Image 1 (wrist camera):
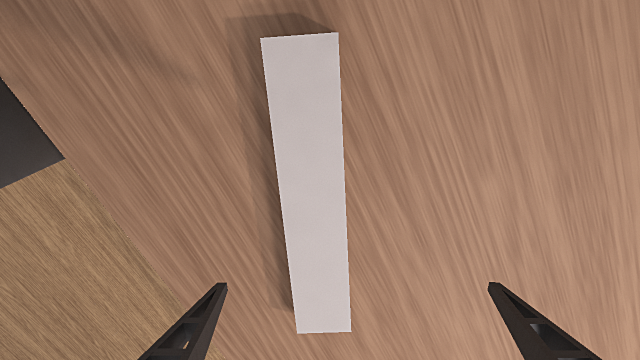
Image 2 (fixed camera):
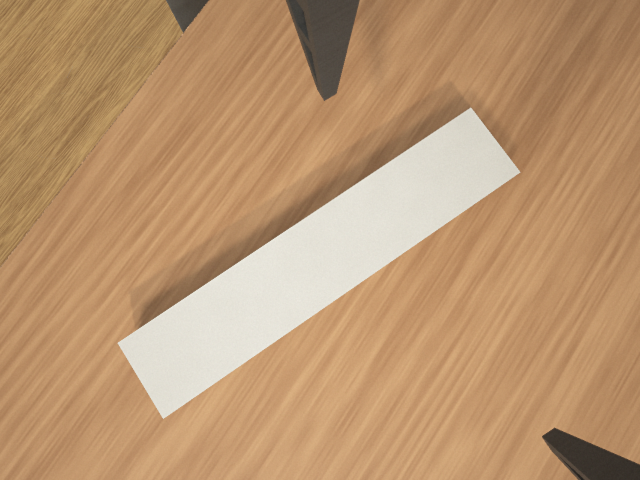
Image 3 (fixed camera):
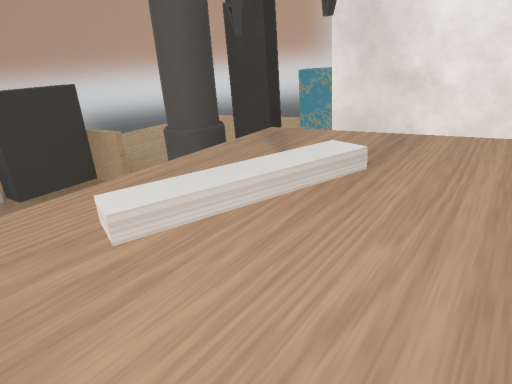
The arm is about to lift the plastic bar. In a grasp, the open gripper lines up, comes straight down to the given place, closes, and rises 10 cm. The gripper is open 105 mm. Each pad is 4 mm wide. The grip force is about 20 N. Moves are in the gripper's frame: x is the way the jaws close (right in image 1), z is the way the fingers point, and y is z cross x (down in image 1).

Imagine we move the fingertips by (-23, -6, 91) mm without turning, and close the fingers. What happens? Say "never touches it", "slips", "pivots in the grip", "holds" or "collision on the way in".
never touches it
